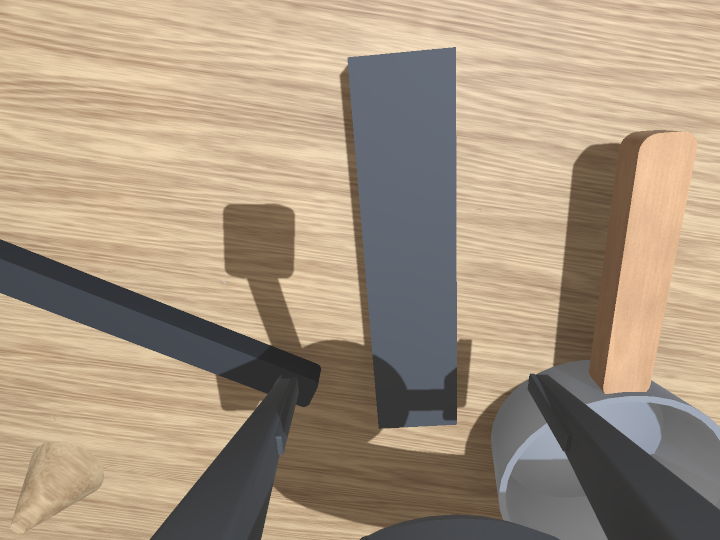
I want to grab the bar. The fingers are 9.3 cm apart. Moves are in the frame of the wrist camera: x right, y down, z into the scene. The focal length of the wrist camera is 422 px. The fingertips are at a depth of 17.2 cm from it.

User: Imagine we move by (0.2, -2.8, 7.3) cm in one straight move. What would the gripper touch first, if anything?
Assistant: The table

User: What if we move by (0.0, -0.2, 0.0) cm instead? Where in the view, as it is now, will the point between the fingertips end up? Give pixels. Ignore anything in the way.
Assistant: (412, 379)

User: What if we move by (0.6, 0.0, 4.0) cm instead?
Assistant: (415, 361)

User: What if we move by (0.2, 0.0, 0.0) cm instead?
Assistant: (416, 381)

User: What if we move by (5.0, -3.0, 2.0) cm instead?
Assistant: (517, 304)

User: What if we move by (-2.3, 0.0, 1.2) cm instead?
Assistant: (356, 375)

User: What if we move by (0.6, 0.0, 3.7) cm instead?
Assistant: (414, 362)

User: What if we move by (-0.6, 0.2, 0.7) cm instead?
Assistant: (397, 383)
